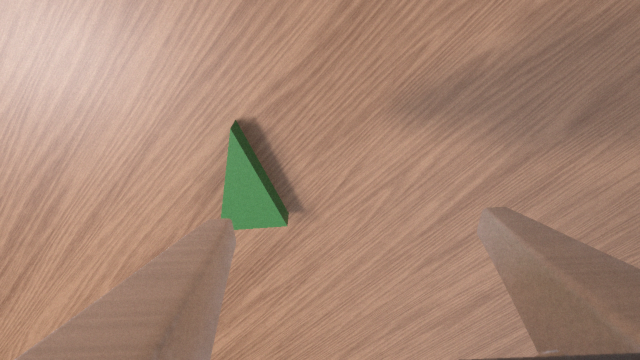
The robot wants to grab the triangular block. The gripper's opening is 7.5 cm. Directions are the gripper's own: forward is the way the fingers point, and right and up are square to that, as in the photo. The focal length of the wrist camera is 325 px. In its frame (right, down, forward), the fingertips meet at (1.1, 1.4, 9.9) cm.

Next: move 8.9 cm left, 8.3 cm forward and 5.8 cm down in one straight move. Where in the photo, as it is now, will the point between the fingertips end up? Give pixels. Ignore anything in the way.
(196, 219)

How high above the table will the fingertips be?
-0.2 cm

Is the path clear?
No.

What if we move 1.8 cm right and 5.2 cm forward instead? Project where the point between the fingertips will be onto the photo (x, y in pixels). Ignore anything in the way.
(384, 149)

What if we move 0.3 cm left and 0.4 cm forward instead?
(346, 217)

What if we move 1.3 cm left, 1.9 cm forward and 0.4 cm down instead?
(314, 203)

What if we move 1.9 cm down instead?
(355, 269)

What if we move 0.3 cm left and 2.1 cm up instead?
(348, 166)

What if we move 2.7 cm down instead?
(355, 285)

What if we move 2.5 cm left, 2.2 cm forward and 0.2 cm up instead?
(279, 185)

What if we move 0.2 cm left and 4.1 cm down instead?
(348, 312)
